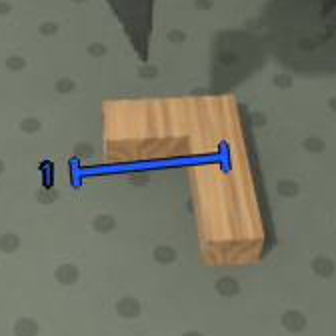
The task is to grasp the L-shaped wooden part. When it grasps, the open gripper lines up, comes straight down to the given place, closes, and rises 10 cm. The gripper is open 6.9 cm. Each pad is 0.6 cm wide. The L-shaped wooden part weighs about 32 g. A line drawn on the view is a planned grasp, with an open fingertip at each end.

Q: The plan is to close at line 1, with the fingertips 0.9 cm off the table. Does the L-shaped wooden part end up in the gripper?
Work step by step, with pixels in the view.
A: Open fingertips: [75, 172] and [224, 156]
Way in: a finger hits the L-shaped wooden part at [231, 140].
Answer: No.
